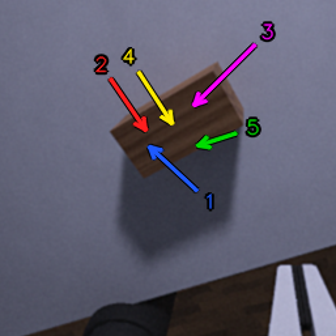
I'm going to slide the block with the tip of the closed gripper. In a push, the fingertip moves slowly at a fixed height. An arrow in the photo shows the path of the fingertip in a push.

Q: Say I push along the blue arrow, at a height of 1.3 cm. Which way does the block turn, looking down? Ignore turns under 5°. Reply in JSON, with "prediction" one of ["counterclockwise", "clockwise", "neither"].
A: {"prediction": "clockwise"}
